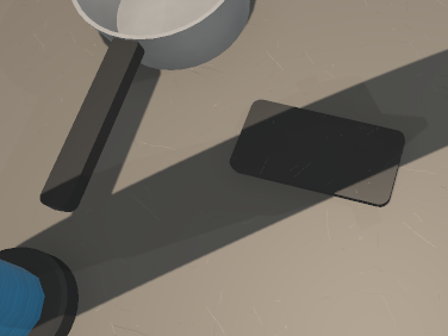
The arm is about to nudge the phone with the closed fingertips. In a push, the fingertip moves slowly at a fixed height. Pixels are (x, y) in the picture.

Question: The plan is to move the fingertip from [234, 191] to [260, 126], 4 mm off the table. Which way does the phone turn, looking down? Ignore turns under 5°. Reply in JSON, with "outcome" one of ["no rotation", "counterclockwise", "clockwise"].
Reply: {"outcome": "clockwise"}
